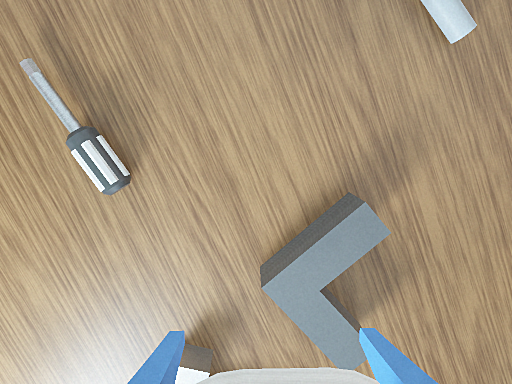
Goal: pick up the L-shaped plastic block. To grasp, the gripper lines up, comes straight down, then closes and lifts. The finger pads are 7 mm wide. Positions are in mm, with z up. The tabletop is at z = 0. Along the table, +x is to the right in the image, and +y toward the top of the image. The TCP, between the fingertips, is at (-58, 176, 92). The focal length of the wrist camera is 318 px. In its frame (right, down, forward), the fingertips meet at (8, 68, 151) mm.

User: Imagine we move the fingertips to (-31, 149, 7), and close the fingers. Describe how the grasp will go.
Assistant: It's held firmly, and lifts cleanly.
